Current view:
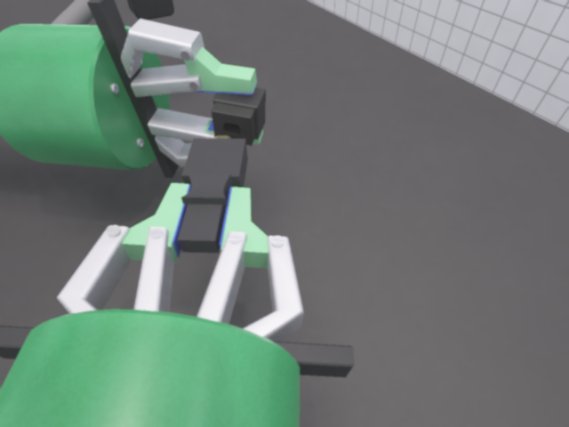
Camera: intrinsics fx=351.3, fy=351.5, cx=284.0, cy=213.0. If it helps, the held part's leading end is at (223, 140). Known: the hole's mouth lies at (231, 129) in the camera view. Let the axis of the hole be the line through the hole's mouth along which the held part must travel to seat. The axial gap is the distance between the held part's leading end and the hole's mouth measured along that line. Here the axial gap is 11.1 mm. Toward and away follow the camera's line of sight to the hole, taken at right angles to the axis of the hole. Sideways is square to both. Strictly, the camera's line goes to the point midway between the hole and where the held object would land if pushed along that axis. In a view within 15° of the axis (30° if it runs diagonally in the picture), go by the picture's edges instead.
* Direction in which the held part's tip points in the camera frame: [0.04, -0.77, 0.64]
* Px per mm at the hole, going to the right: 2.1
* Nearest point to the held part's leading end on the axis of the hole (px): (225, 143)
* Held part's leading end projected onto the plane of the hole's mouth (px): (230, 126)
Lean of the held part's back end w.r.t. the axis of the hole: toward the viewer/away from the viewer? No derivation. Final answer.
Toward
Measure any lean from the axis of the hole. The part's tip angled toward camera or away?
away
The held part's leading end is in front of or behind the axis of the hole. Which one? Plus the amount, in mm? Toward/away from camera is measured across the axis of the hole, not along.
In front, 0.9 mm
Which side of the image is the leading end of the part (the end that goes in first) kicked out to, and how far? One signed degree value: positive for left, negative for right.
8°
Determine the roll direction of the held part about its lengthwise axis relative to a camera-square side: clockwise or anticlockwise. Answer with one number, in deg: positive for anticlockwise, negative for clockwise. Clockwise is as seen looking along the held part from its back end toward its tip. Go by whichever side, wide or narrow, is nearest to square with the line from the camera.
19
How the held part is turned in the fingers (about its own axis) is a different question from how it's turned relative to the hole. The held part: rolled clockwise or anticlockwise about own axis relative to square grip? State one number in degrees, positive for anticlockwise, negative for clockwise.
4
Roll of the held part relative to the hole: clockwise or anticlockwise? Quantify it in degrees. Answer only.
Anticlockwise, 4°
